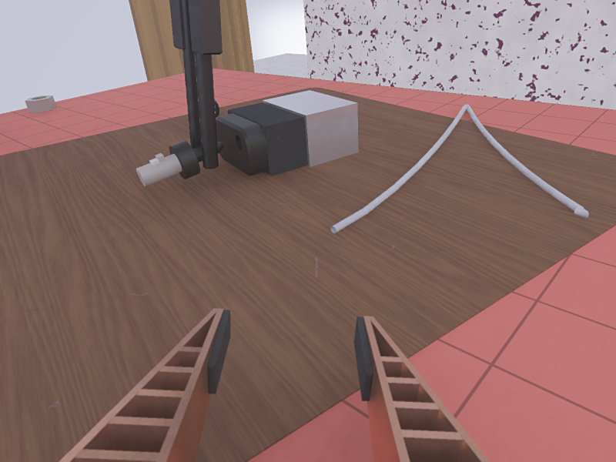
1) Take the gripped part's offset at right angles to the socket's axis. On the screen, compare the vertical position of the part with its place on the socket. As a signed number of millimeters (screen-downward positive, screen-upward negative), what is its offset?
-1.1 mm
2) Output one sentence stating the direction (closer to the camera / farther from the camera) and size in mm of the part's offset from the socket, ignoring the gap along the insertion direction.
The part is 4.9 mm farther from the camera.
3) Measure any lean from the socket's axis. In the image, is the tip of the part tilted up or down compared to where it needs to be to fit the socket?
up
